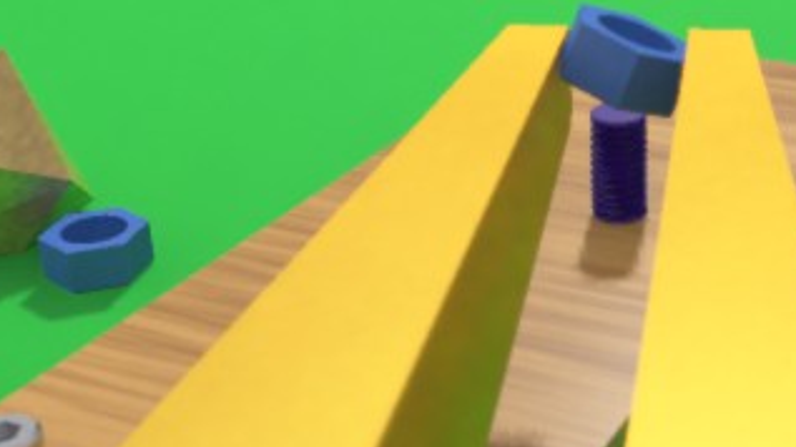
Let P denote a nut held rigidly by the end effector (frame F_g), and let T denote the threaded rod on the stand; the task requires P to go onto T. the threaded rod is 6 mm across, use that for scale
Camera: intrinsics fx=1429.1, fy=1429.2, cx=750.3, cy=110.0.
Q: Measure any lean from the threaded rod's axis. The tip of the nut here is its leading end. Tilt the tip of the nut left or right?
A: Right

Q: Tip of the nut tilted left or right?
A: Left

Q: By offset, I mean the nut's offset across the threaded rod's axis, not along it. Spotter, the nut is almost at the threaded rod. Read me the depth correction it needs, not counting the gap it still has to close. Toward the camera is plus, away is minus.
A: -25 mm

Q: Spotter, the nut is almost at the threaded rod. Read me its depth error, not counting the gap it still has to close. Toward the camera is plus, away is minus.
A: +25 mm

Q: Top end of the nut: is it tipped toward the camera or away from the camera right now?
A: away

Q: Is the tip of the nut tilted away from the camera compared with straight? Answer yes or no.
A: no

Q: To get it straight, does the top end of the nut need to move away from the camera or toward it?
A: Toward
